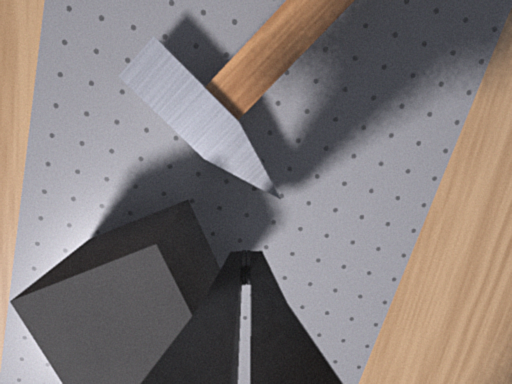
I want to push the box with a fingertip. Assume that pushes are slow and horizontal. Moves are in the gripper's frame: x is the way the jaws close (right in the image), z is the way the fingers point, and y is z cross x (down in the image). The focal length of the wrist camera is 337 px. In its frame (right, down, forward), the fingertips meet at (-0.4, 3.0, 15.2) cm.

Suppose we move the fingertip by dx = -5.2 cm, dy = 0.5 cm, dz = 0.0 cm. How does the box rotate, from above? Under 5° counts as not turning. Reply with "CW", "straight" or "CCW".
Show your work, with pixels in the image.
The push goes from (246, 259) to (132, 271).
In the image, it goes mostly left.
The center of mass is at (141, 290). Projected to the push's height, it's at (134, 301).
The push's line passes above the center of mass.
Pushing left, above the center of mass, turns it counterclockwise.
Answer: CCW

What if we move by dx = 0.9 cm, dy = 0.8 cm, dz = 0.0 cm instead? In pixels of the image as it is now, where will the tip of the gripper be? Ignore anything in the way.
(266, 274)

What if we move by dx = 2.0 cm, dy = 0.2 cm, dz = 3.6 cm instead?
(283, 234)
